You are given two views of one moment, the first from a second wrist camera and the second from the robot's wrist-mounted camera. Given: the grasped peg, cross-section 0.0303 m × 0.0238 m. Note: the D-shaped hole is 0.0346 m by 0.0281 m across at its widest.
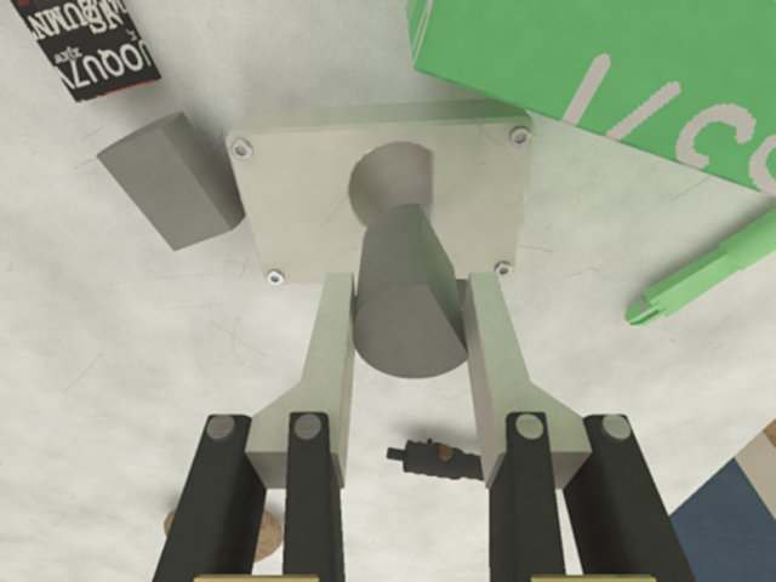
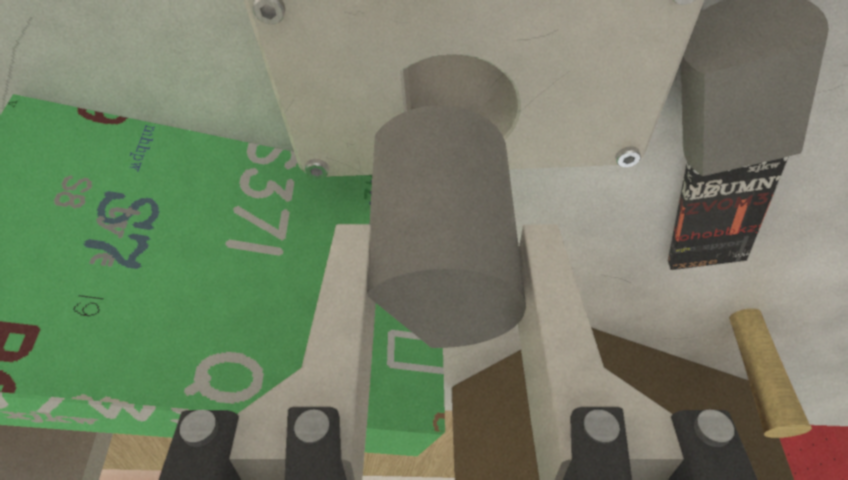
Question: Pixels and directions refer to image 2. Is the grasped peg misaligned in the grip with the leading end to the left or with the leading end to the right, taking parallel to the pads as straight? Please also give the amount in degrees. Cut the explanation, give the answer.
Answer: 0 degrees
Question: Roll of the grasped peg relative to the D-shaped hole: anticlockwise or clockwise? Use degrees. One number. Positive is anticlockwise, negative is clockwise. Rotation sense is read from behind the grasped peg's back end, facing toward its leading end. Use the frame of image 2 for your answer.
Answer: +25
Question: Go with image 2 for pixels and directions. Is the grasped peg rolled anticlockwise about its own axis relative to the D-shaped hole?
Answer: Yes
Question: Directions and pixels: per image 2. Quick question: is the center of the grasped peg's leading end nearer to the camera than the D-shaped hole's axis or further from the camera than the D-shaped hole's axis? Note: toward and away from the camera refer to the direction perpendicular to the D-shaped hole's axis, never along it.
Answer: Nearer
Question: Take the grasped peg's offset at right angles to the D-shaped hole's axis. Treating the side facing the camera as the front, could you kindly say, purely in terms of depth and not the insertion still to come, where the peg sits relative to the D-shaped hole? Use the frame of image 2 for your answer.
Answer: In front of it
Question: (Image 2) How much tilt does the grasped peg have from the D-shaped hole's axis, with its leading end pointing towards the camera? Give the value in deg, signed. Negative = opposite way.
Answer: 0
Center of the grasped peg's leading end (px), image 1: (411, 248)
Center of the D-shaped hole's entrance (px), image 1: (399, 194)
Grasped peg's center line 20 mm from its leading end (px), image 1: (413, 288)
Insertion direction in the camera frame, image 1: [0.01, -0.61, 0.80]
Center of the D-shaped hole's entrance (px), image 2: (449, 113)
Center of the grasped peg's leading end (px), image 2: (437, 157)
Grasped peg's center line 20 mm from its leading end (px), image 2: (439, 231)
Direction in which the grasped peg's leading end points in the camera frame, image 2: [-0.01, -0.82, 0.57]
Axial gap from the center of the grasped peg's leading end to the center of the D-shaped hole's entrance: 22.1 mm
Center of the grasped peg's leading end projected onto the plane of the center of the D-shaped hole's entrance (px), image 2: (435, 90)
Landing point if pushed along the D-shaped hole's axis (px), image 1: (410, 213)
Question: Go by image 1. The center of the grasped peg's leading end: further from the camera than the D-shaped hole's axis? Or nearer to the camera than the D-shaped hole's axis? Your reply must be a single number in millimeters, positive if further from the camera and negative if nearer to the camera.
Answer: +7.5
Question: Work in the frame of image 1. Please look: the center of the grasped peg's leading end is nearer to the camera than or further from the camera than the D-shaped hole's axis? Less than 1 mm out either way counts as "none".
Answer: Further
